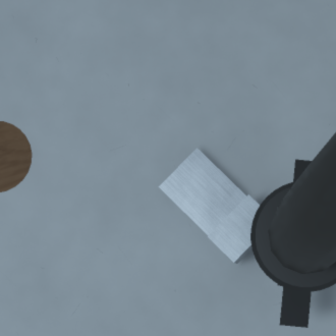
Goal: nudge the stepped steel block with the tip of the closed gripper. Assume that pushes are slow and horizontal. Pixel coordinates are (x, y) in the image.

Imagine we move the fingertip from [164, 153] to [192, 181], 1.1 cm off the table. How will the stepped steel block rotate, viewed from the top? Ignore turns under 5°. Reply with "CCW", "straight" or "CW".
straight
